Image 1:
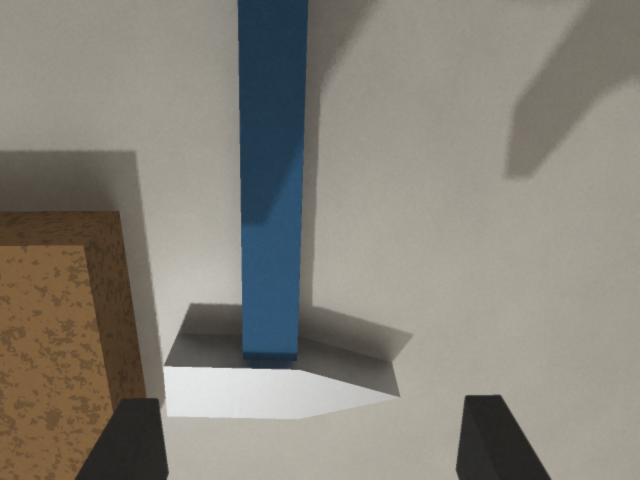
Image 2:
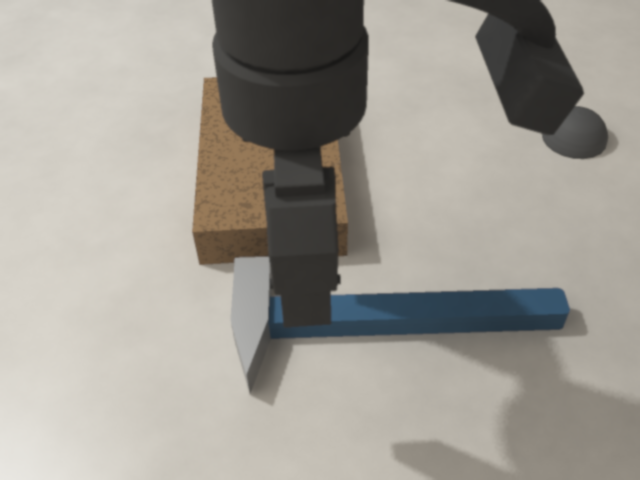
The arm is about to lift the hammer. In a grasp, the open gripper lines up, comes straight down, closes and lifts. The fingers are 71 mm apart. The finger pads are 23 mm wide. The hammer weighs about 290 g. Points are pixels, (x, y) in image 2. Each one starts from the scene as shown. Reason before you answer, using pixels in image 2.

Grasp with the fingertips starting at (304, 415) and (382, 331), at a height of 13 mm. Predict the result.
Way in: a finger hits the hammer at (374, 309).
Answer: A finger hits the hammer on the way in.

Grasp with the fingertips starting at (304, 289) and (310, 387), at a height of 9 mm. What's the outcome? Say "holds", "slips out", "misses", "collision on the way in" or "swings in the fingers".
Way in: clear.
The fingers overlap it by 8 mm from their tips.
Width at the pads: 23 mm
Once gripped, the pads press on it head-on.
Weight: about 290 g
Center of mass: (271, 311), 21 mm horizontally from the middle of where it's gripped
The pads can hold that.
Answer: holds

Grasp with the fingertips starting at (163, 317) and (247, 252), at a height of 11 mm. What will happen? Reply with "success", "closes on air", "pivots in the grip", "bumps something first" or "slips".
Way in: a finger hits the box at (232, 220).
Answer: bumps something first

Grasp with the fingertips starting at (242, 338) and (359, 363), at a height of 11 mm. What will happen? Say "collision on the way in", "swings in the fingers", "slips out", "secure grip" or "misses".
Way in: a finger hits the hammer at (246, 311).
Answer: collision on the way in
